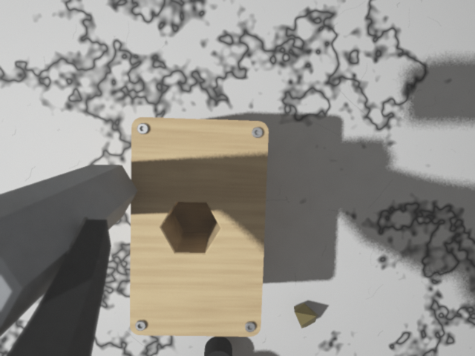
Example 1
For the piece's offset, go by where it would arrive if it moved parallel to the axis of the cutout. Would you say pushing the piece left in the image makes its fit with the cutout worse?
Yes

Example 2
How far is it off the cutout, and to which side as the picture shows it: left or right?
39 mm to the left

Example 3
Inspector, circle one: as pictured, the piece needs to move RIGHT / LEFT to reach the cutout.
Right

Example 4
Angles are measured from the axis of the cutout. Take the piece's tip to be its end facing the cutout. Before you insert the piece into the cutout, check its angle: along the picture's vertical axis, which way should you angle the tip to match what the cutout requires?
Down

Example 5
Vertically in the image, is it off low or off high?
High
